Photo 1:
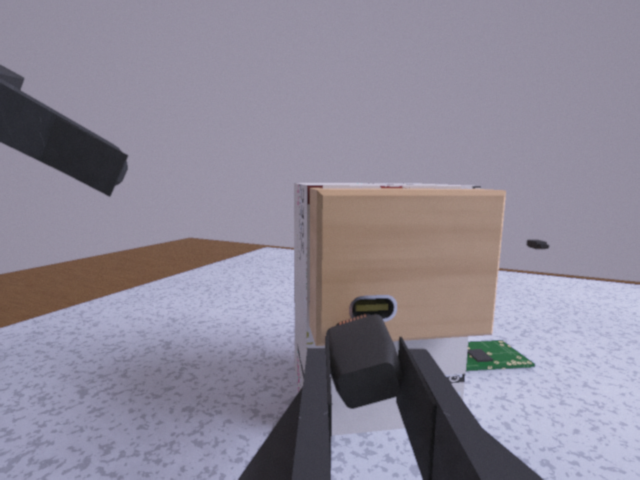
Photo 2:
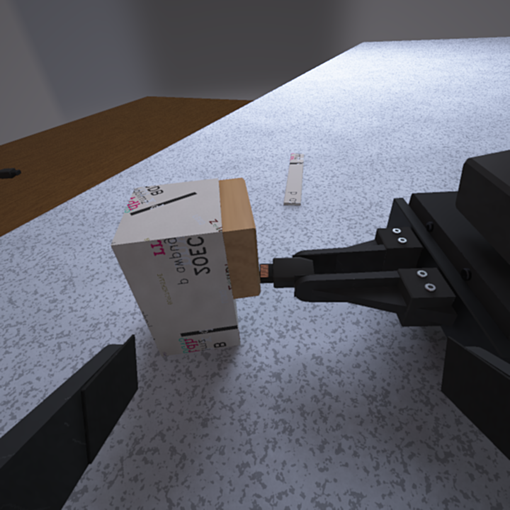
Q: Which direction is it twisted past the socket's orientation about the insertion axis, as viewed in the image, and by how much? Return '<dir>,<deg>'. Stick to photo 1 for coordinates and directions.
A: counterclockwise,17

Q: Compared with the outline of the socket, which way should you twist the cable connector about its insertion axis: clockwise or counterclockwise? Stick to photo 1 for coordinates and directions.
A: Twist it clockwise.

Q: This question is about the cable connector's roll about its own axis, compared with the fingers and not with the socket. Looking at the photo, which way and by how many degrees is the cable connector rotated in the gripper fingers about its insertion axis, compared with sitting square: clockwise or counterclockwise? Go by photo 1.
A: counterclockwise, 17°

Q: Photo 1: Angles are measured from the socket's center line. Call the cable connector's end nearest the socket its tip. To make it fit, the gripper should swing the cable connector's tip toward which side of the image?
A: Left

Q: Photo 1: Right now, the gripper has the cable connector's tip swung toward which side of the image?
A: Right

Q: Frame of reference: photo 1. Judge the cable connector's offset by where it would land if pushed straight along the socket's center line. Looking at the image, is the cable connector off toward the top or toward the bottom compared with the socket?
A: It's off toward the bottom of the image.

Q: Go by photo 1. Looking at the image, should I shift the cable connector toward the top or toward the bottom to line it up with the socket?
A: Shift it toward the top of the image.

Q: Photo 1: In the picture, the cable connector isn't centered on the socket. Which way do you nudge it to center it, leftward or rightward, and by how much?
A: Rightward, 5 mm

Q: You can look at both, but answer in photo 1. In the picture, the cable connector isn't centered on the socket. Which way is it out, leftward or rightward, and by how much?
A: Leftward, 5 mm

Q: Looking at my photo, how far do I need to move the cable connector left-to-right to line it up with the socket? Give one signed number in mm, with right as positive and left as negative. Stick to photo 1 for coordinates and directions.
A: +5 mm
